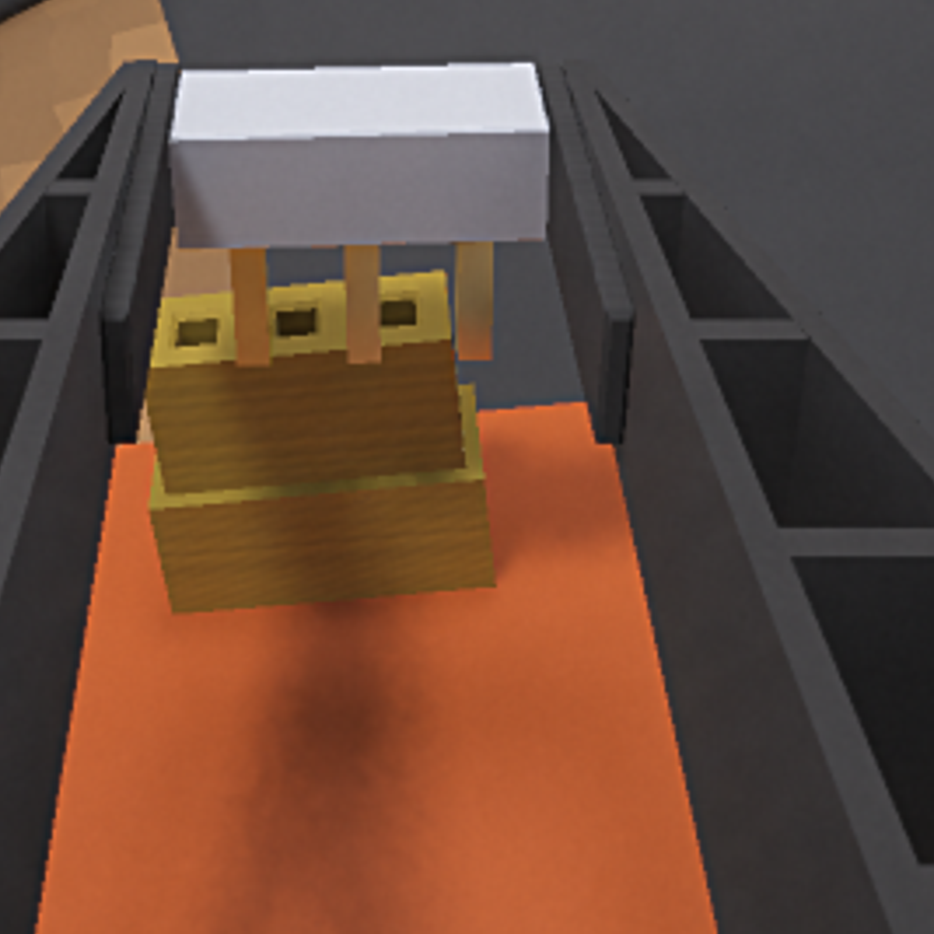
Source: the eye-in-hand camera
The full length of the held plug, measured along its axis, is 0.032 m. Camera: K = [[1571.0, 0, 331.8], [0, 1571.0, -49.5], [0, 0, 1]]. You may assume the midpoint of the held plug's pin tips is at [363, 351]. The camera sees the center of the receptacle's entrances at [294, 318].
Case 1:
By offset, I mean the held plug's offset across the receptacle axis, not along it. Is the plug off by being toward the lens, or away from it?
Toward the lens, 15.7 mm.
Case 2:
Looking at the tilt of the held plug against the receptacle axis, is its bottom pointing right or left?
left
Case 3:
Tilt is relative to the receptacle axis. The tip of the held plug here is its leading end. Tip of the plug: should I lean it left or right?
Right.
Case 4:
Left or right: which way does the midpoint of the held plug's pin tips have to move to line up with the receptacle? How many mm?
7.2 mm left
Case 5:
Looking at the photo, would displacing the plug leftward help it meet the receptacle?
Yes
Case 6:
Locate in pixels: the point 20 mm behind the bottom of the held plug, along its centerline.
[360, 199]
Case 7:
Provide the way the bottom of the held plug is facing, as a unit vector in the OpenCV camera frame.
[0.03, 0.90, 0.43]
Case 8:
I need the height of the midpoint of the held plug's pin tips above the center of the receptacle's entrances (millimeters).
6.3
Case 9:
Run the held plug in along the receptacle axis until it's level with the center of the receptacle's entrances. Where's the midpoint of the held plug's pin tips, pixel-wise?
[370, 396]
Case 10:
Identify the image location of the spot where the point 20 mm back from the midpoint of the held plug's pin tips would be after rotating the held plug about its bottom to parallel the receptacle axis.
[341, 200]
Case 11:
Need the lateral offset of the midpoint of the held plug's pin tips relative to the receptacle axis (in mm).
17.3
